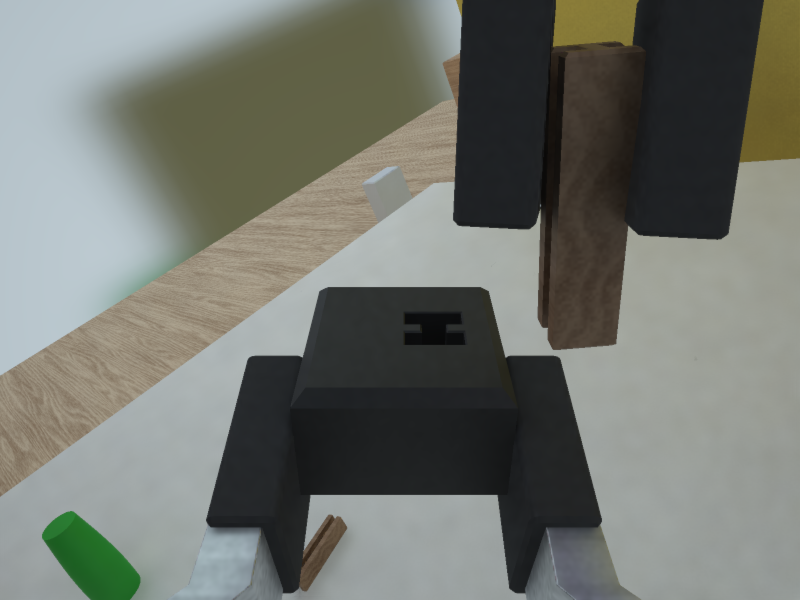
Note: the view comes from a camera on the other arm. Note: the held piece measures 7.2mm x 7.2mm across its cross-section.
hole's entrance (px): (434, 327)
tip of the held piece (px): (574, 333)
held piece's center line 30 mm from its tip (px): (592, 62)
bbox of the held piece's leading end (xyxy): [538, 316, 615, 351]
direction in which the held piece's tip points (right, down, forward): [0.08, 0.89, 0.46]
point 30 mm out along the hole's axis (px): (440, 99)
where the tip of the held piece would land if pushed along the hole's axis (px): (568, 367)
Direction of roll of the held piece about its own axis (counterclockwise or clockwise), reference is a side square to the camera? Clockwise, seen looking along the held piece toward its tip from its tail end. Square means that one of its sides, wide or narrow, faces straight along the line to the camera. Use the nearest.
counterclockwise
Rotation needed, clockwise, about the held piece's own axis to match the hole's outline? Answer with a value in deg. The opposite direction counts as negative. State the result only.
2.0
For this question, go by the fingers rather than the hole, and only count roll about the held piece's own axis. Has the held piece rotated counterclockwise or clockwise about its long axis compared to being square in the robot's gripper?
counterclockwise
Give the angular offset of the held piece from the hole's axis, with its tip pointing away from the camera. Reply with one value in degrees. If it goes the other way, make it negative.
-1.7
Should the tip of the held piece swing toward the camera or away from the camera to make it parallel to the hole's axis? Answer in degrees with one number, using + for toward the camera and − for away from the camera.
-1.7
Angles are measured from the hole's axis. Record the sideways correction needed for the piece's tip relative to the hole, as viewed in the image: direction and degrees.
Left, 4.8°
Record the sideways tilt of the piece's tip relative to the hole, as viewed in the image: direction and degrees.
Right, 4.8°
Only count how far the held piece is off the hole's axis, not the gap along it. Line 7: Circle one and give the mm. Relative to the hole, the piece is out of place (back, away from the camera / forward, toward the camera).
Forward, toward the camera, 6 mm
